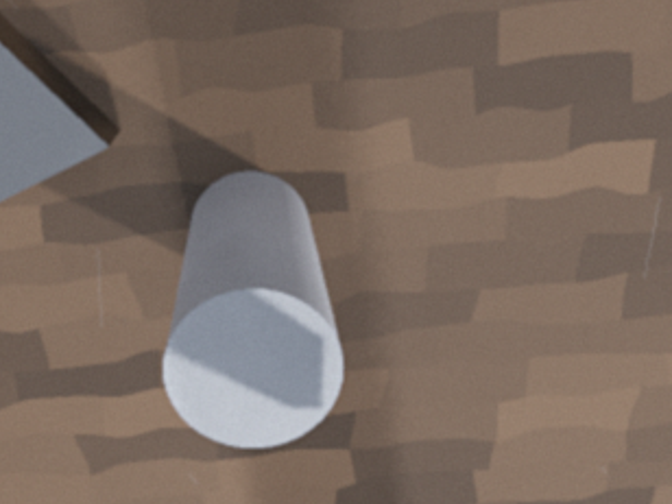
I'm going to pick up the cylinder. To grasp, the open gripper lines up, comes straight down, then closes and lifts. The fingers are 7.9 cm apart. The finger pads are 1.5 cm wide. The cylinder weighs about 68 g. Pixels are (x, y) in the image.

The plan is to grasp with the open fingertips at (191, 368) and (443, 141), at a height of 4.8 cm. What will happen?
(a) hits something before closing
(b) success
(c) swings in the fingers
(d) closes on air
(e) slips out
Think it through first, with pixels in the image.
Way in: clear.
The fingers overlap it by 3.3 cm from their tips.
Width at the pads: 3.4 cm
Once gripped, the pads press on it head-on.
Weight: about 68 g
Center of mass: (251, 284), 0.3 cm horizontally from the middle of where it's gripped
The pads can hold that.
Answer: b
